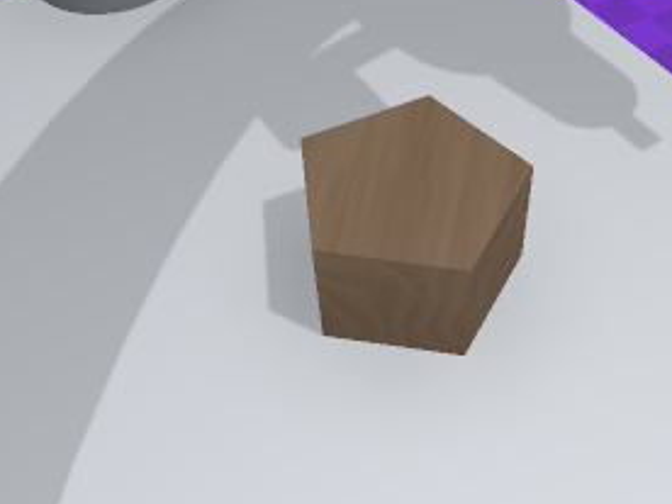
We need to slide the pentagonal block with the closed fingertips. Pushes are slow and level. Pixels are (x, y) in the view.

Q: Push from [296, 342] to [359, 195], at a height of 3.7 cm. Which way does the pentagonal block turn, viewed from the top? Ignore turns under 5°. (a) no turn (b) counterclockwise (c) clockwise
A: c
